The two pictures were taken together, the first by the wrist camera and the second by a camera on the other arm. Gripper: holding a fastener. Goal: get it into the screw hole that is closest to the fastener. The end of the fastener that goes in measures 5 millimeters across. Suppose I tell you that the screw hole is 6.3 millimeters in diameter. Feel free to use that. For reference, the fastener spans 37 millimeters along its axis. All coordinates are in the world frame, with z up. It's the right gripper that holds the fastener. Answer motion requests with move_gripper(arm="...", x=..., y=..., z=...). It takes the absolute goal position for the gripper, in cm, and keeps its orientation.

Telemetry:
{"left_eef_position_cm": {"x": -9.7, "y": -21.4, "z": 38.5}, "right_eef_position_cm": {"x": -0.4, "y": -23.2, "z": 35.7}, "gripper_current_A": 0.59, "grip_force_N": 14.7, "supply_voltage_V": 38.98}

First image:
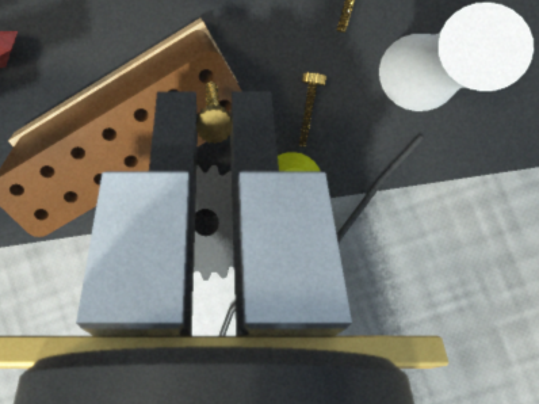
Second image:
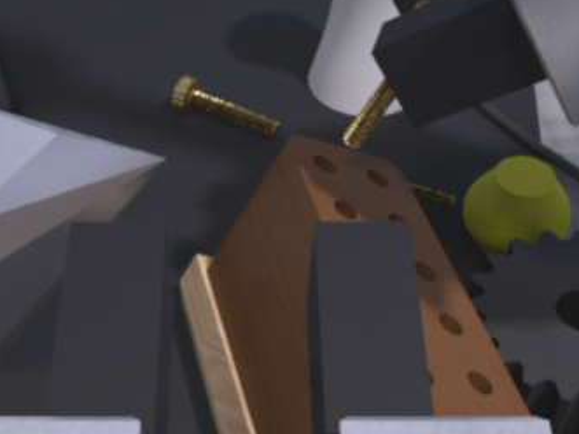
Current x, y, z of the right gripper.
{"x": -0.4, "y": -23.2, "z": 35.7}
